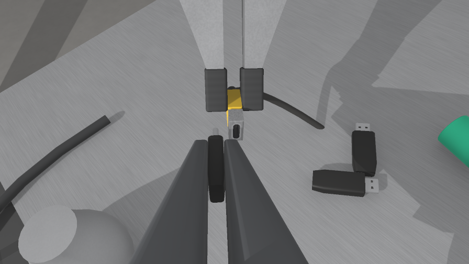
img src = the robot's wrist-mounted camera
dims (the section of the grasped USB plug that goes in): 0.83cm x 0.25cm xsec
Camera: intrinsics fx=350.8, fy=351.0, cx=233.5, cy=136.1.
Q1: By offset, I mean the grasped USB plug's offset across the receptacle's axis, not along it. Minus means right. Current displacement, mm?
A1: 9.1 mm
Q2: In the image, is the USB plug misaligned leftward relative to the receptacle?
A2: Yes
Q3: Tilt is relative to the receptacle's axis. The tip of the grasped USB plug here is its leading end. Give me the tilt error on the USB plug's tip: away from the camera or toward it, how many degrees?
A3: Away from the camera, 3°
